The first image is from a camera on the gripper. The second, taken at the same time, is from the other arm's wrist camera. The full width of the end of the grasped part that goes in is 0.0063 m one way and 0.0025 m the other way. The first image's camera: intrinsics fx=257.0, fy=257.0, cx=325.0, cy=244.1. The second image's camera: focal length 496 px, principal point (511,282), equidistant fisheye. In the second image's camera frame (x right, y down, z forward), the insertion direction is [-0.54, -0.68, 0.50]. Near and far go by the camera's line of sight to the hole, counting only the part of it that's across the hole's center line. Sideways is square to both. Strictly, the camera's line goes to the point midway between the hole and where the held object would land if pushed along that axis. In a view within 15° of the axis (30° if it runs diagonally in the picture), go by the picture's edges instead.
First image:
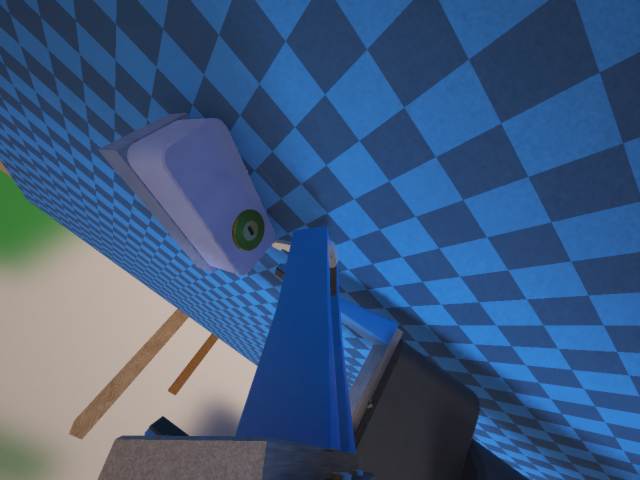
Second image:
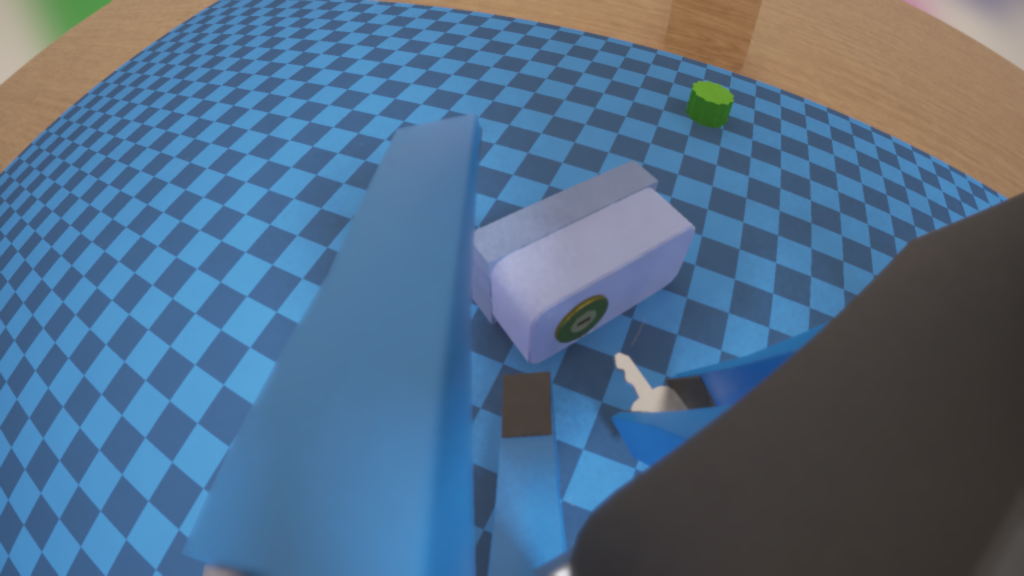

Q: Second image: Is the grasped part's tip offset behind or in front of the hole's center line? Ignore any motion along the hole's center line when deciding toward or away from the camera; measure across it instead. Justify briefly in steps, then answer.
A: The second image: leading end at (616,355), hole at (583,321)
The first image: leading end at (273,244), hole at (250,230)
Let g be the gap along the axis, d the offset away from the second image's camera, and s the offset to the right in the second image
s ≈ 1.1 mm
In the second image it looks 17.3 mm out along the axis: 0.93 g + 0.36 d = 17.3
In the first image it looks 4.8 mm across the axis (down is positive): -0.97 d - 0.24 s = 4.8
Solving: g = 20.6 mm, d = -5.2 mm
=> In front
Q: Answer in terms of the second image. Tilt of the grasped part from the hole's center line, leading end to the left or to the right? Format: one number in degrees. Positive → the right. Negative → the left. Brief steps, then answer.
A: Leading end at (616,355)
20 mm back along its center line: (647,399)
If it were straight, that would be at (650,396)
The difference has a component of 4.3 px to the left
At about 2.82 px/mm, that's 4.3 / 2.82 = 1.5 mm
Its tail end leans asin(1.5 / 20) = 4° that way, so its leading end points to the right
=> +4
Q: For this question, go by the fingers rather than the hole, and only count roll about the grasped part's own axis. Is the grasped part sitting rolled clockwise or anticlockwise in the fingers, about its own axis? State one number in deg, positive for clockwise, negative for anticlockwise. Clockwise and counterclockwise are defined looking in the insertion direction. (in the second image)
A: +5
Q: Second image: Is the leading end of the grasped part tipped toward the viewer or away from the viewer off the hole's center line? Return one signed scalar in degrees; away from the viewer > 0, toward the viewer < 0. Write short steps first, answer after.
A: If it were straight, the grasped part would be seen about 74° from end-on
It's seen about 78° from end-on
Its tail end leans 78 - 74 = 4° away from the viewer, so its leading end points toward the viewer
=> -4
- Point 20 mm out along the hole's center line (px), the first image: (276,236)
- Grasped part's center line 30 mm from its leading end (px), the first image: (321,252)
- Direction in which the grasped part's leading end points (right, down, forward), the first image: [-0.92, -0.15, 0.36]
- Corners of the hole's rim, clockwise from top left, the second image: (577,323), (590,315), (589,319), (576,327)
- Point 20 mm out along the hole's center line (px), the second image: (615,359)
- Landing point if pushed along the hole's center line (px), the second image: (582,315)
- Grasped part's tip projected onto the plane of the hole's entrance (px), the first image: (246,237)
